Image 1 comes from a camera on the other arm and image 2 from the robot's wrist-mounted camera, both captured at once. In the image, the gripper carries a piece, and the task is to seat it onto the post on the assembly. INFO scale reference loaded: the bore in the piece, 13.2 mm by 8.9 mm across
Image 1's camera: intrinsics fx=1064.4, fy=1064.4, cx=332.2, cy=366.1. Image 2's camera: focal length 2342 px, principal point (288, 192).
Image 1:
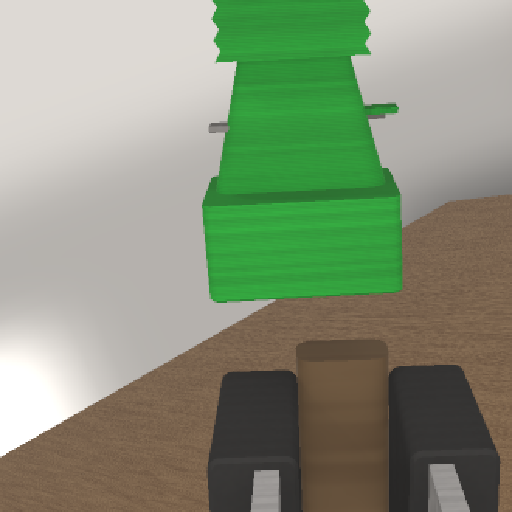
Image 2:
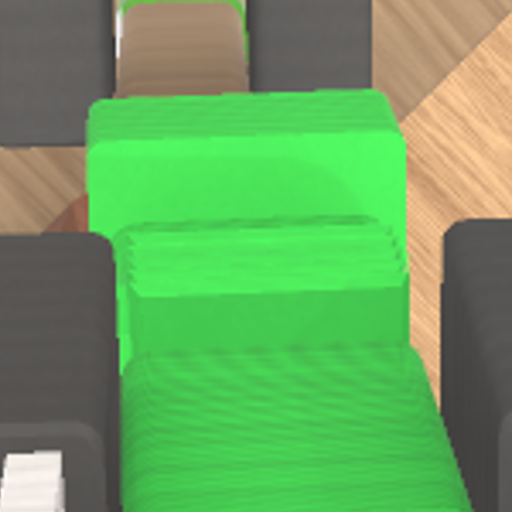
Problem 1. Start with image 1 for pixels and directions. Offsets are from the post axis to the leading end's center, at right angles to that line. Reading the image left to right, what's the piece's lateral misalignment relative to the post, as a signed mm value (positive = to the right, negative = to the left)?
-4.6 mm

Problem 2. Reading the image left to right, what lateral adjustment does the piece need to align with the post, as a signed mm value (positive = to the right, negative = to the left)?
+4.6 mm
